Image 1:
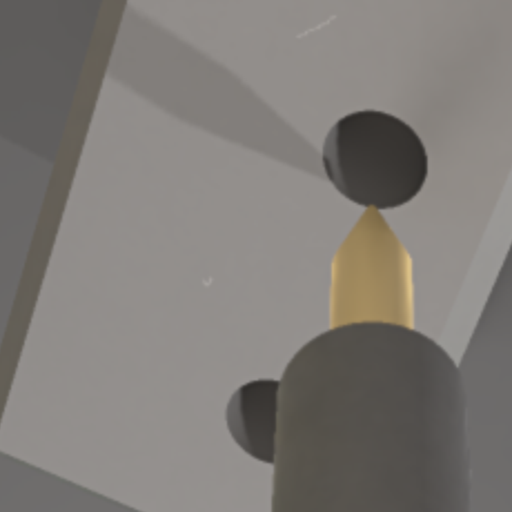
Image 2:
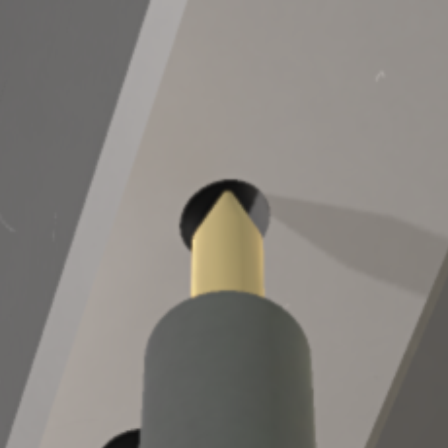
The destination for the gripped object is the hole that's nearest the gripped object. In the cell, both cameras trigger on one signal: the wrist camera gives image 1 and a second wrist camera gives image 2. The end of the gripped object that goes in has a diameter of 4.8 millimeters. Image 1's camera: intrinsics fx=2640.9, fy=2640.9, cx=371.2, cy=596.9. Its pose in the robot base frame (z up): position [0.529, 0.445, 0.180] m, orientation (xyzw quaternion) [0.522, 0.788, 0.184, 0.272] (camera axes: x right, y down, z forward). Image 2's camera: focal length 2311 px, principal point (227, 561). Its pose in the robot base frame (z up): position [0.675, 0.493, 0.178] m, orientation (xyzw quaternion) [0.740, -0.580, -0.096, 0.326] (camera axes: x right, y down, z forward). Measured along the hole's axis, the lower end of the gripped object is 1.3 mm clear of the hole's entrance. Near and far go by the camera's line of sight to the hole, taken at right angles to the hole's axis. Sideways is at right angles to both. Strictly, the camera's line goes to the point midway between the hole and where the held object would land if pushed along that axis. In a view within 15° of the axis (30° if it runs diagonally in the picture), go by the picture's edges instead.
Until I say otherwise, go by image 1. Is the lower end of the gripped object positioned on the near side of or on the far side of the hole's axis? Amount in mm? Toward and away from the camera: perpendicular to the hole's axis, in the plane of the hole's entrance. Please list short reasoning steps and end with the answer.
Image 1: leading end at (371, 210), hole at (374, 160)
Image 2: leading end at (227, 196), hole at (225, 221)
Let g be the gap along the axis, d the offset away from image 1's camera, and s the offset to the right in image 1
s ≈ 1.2 mm
In image 1 it looks 2.8 mm out along the axis: 0.5 g + 0.87 d - 0.01 s = 2.8
In image 2 it looks -1.5 mm out along the axis: 0.53 g - 0.57 d - 0.62 s = -1.5
Solving: g = 1.3 mm, d = 2.5 mm
Answer: 2.5 mm to the far side
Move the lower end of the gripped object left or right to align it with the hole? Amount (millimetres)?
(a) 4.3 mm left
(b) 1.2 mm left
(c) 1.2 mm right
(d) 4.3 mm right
b
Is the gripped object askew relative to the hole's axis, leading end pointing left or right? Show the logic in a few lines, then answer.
Leading end at (371, 210)
20 mm back along its center line: (371, 385)
If it were straight, that would be at (286, 376)
The difference has a component of 80.0 px right
At about 18.13 px/mm, that's 80.0 / 18.13 = 4.4 mm
Its tail end leans asin(4.4 / 20) = 13° that way, so its leading end points left
Answer: left
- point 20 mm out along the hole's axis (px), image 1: (289, 321)
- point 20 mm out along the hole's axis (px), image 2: (298, 371)
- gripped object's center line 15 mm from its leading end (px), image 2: (227, 306)
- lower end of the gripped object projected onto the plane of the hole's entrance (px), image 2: (223, 187)
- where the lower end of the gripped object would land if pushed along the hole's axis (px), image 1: (376, 200)
